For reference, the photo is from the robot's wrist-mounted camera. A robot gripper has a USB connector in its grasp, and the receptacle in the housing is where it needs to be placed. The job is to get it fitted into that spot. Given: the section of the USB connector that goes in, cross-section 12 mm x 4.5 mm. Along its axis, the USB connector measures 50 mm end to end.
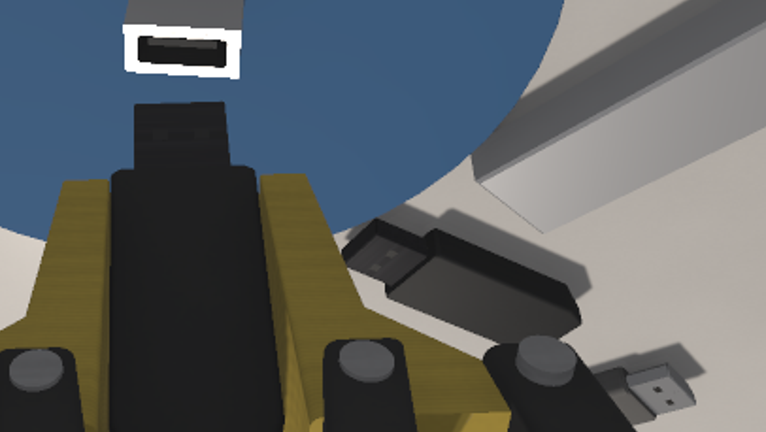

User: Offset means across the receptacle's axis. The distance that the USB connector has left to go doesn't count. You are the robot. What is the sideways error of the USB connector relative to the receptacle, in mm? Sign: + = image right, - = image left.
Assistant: +0.8 mm

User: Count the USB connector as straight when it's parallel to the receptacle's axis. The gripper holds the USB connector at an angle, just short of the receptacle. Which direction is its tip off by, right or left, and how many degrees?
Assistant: Left, 8 degrees

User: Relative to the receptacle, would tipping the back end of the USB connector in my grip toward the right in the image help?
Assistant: No

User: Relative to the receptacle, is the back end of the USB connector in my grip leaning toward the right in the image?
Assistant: Yes

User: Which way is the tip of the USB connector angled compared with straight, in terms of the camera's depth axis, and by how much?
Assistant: Toward the camera, 3°

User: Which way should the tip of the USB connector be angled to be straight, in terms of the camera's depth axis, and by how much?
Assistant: Away from the camera, 3°

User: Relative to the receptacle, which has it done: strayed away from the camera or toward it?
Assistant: away

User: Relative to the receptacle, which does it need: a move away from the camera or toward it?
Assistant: toward
